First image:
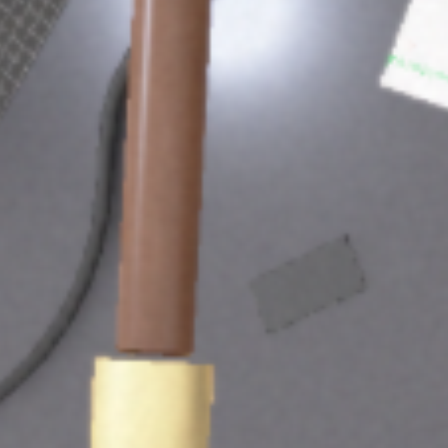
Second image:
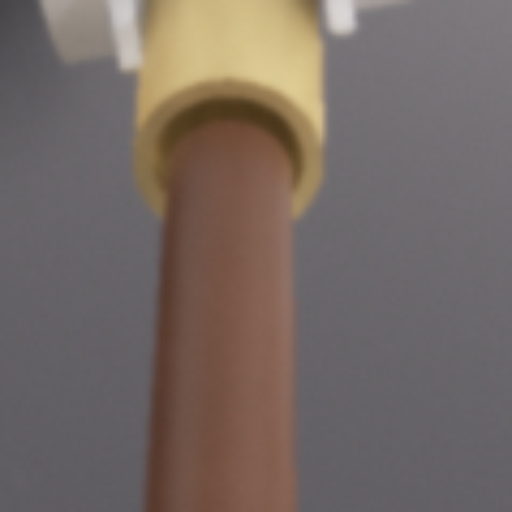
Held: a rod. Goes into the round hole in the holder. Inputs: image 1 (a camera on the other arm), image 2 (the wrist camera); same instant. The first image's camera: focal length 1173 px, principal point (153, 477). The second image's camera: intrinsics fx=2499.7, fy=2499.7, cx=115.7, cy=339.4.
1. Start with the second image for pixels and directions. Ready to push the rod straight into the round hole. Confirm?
Yes. It's lined up and straight, so guide it straight in.
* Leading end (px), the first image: (154, 355)
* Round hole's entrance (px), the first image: (154, 362)
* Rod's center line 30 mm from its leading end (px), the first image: (168, 78)
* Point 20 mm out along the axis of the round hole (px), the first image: (163, 178)
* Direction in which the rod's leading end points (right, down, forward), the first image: [-0.05, 0.99, 0.10]
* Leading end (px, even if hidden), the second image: (228, 172)
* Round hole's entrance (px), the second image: (228, 162)
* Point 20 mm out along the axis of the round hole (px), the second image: (223, 327)
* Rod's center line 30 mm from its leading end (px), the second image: (221, 436)
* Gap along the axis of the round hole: 0.8 mm
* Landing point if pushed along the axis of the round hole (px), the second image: (229, 166)
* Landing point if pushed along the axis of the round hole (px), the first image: (153, 362)
